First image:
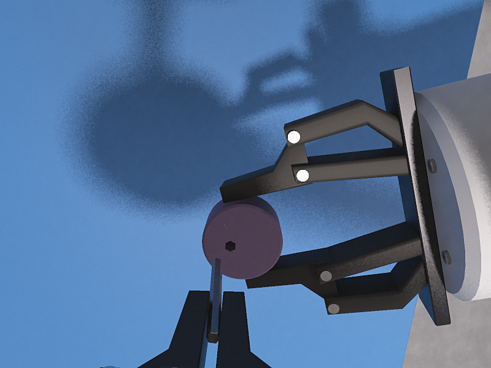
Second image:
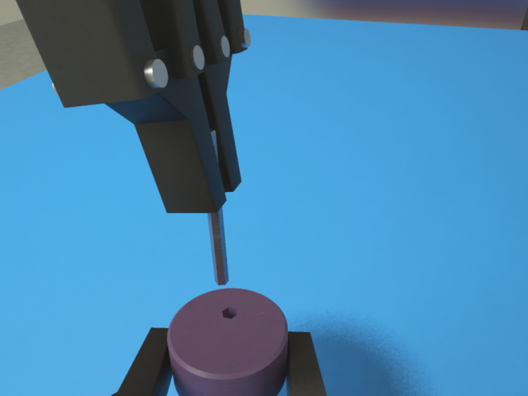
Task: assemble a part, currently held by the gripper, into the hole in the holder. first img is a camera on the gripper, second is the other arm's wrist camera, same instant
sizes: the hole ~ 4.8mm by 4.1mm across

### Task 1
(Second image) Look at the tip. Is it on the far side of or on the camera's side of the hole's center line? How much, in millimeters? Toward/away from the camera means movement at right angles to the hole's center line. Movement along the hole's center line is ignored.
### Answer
far side, 6 mm

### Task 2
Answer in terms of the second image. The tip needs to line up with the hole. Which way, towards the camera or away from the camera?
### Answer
towards

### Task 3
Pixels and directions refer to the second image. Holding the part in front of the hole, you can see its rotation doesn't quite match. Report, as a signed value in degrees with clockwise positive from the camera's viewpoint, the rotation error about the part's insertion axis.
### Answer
-21 degrees

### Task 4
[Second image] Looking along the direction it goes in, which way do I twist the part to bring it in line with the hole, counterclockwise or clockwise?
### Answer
Twist it 21° clockwise.

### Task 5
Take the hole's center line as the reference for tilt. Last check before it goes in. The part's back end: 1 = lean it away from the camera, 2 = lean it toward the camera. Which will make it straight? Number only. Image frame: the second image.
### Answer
1

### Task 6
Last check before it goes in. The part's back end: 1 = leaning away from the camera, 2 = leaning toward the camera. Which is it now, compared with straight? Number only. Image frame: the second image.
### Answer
2
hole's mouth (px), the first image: [230, 246]
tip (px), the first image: [217, 262]
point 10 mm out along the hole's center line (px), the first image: [229, 257]
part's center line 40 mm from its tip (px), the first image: [214, 324]
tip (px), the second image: [222, 281]
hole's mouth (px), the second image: [229, 312]
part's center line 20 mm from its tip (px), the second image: [216, 224]
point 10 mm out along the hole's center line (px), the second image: [228, 285]
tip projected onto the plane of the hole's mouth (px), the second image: [223, 299]
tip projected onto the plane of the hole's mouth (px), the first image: [218, 254]
